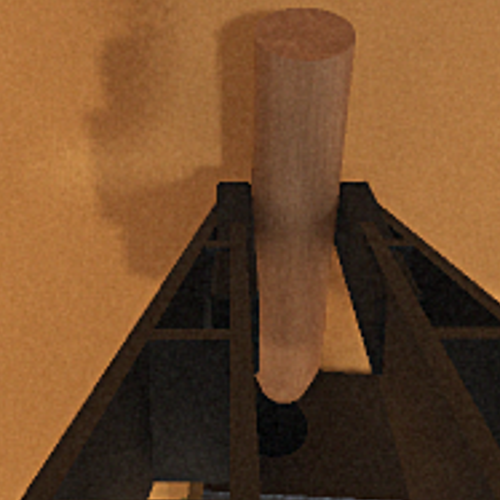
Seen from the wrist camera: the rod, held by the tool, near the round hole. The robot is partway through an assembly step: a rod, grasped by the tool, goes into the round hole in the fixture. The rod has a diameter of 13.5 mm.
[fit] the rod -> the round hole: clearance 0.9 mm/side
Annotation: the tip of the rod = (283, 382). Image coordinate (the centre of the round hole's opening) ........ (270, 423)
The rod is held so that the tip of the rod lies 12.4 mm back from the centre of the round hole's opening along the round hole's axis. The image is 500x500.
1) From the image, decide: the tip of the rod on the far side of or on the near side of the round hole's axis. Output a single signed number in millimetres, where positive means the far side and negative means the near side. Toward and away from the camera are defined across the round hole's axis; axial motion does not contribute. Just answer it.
0.4
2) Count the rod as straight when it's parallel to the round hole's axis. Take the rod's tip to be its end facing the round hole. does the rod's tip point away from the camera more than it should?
yes
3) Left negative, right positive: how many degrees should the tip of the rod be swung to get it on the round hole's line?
-5°
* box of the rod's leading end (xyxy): [260, 363, 306, 402]
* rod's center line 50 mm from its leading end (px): (295, 191)
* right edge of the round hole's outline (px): (307, 433)
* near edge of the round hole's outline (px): (263, 455)
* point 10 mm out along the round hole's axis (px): (277, 391)
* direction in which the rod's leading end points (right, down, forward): [0.00, 0.78, 0.62]
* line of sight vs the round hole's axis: 38°
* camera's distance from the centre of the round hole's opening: 17.5 cm
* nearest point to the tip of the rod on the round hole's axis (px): (278, 383)
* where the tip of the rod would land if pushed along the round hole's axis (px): (274, 423)
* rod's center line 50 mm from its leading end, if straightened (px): (328, 175)
